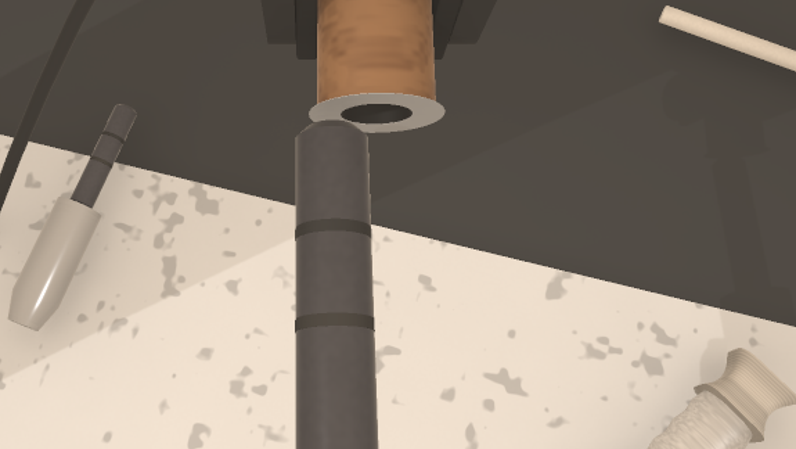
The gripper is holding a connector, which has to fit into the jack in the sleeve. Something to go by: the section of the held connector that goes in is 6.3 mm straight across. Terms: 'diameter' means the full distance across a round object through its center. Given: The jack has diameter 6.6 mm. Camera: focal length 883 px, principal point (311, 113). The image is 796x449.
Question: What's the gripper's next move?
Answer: Swing the connector's back end 6° away from the viewer, pivoting on its leading end. Move the connector 4.0 mm to the right and 2.8 mm away from the viewer. Then slide it straight in.
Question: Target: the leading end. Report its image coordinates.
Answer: (331, 129)
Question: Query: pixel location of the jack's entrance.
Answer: (376, 113)
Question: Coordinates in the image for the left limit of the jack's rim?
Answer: (340, 114)
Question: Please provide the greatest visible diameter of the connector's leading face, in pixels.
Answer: 50
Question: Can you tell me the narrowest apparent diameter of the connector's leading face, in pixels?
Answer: 19
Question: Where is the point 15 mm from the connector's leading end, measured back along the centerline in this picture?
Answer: (334, 301)
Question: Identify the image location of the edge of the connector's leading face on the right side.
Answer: (356, 128)
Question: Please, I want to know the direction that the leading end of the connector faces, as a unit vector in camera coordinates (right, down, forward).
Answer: [-0.01, -0.92, 0.39]
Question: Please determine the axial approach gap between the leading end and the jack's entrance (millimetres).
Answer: 2.2
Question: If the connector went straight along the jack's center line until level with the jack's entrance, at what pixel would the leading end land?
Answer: (331, 105)
